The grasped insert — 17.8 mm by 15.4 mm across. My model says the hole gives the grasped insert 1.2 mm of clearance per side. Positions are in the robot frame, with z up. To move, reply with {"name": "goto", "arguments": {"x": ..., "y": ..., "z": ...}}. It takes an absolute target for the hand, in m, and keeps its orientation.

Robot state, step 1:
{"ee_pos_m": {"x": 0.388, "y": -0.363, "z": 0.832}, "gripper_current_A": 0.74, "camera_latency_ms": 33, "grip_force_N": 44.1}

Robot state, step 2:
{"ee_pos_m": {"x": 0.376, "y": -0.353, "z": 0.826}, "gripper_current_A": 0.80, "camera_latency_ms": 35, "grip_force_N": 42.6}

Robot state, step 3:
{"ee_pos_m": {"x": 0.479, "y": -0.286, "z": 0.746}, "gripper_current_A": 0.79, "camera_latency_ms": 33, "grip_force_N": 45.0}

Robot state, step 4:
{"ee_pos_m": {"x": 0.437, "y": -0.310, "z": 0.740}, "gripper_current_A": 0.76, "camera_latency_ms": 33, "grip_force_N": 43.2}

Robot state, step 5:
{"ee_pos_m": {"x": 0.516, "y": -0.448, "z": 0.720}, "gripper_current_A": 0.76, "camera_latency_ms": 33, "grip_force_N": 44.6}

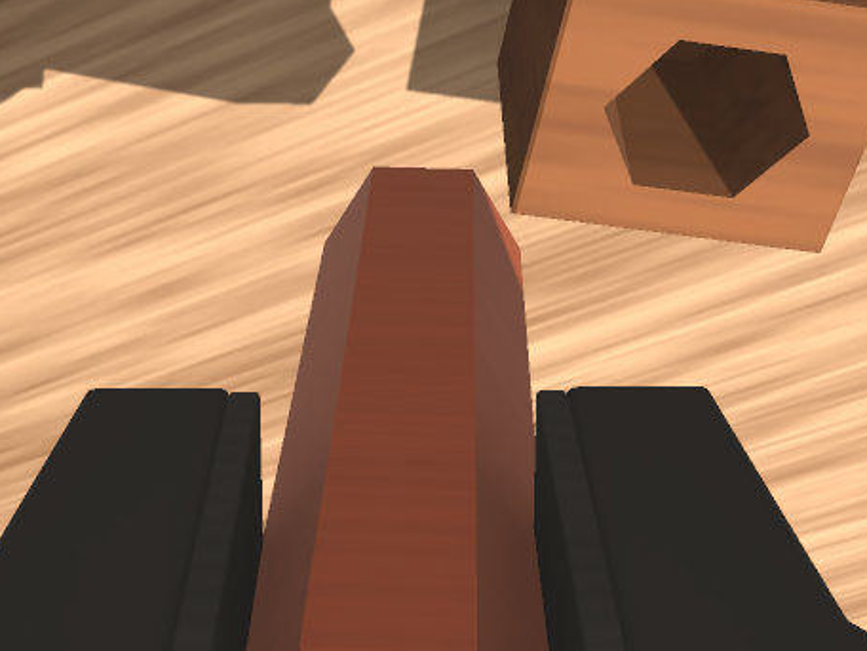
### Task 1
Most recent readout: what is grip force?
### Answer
44.6 N
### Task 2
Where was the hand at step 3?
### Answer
{"x": 0.479, "y": -0.286, "z": 0.746}
